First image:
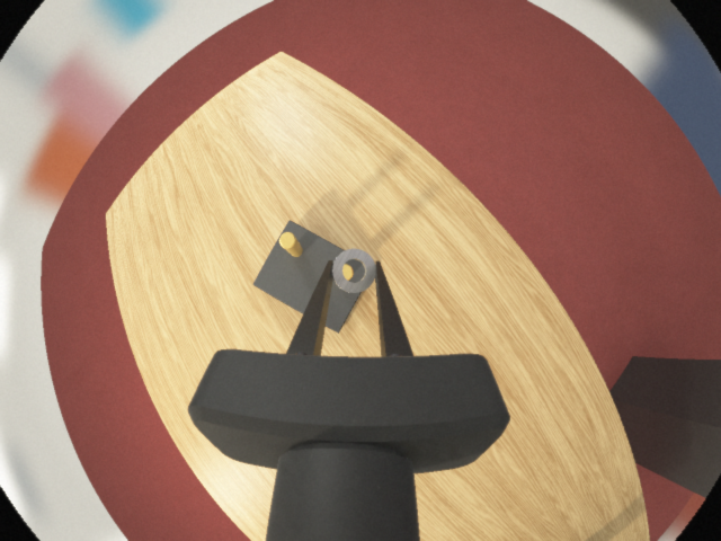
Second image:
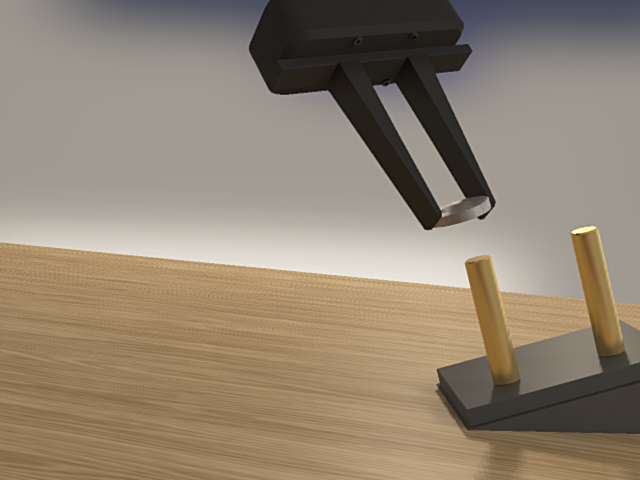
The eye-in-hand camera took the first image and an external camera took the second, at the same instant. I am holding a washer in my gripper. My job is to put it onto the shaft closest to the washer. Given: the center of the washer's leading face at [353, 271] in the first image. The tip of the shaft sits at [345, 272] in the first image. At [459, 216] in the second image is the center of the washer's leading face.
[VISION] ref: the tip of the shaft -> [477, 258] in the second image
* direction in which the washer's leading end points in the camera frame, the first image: [-0.19, 0.05, 0.98]
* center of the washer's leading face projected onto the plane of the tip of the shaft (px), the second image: [470, 261]
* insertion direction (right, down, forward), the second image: [0.25, 0.96, 0.13]
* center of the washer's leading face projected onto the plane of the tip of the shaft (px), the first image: [350, 272]
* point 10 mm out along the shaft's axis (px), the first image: [346, 271]
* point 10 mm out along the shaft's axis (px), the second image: [472, 238]

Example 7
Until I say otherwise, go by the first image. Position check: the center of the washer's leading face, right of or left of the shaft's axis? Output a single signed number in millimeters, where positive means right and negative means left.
+4

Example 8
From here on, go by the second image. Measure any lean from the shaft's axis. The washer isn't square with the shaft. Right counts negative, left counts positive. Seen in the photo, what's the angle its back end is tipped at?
3.2°
